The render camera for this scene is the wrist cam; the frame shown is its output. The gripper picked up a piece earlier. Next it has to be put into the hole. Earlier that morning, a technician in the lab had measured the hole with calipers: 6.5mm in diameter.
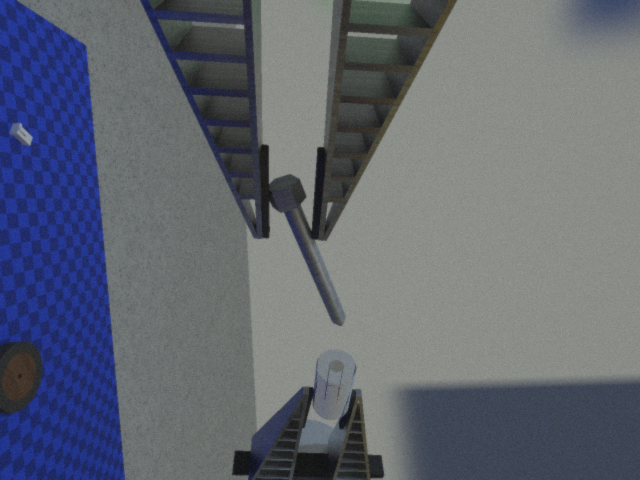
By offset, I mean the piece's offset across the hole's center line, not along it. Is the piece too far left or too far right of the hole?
left

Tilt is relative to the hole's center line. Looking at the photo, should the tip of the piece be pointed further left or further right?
It should be pointed further left.

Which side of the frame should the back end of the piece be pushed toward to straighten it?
Right

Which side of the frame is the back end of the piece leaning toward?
Left

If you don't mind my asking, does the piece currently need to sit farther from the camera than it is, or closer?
closer

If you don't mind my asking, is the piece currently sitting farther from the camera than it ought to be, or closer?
farther
